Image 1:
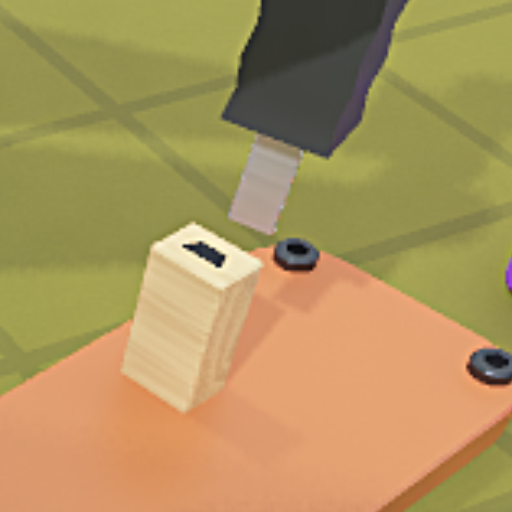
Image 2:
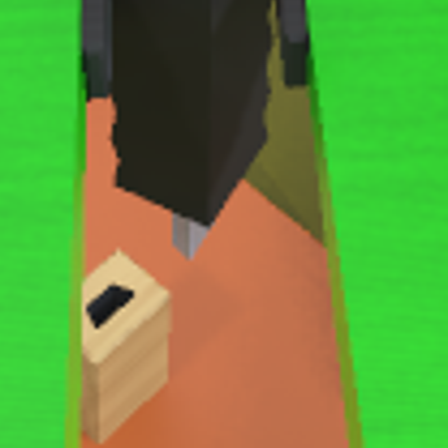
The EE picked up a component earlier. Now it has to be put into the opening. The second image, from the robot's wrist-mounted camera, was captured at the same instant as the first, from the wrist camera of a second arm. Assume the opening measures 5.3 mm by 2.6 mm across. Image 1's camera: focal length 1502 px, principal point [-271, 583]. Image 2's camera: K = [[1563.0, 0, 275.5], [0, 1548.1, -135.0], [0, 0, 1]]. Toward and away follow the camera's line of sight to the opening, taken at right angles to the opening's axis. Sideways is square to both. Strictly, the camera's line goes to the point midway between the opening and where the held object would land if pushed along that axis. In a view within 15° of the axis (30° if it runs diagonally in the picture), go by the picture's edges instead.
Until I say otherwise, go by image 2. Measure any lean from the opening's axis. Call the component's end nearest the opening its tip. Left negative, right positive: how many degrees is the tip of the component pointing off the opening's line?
2°
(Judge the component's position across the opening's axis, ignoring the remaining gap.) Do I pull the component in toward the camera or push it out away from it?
Pull it in toward the camera, 1.7 mm.
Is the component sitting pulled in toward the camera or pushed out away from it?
Pushed out away from the camera, 1.7 mm.
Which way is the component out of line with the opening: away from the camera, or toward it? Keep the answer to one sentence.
It is out of line away from the camera.
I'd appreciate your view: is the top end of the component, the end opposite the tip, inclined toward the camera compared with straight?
No
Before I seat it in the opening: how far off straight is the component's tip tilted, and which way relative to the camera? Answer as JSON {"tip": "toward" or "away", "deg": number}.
{"tip": "toward", "deg": 4}
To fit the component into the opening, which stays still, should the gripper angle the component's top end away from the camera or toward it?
Angle the top end 4 degrees toward the camera.
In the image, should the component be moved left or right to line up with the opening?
Left
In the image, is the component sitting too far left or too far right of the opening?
Right
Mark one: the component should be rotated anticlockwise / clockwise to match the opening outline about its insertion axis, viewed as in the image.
clockwise
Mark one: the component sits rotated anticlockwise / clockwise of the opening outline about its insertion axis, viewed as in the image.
anticlockwise
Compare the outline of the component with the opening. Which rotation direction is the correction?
Clockwise
